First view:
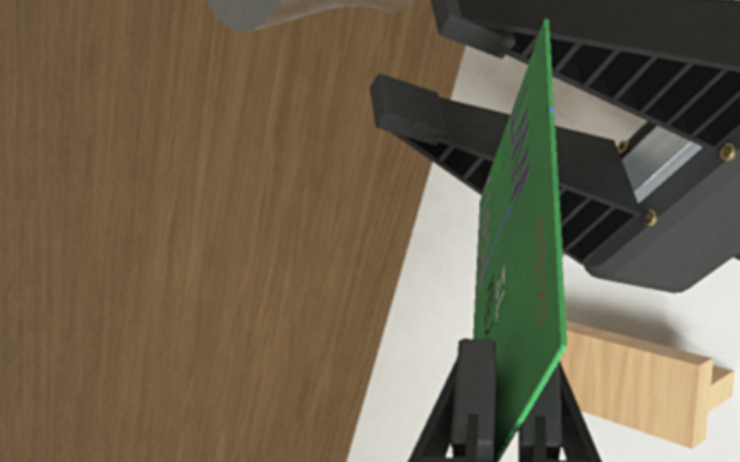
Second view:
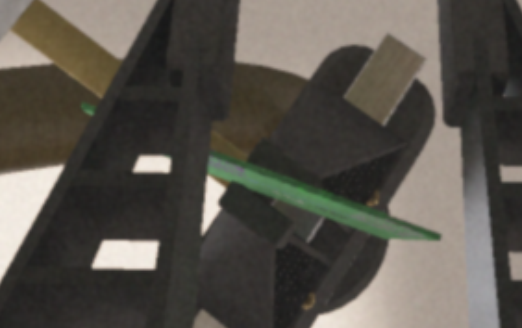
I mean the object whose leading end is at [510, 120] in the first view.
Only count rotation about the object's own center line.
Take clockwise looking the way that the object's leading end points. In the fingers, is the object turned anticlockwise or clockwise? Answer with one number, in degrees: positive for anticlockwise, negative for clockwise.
-16
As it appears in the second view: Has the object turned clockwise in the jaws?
No
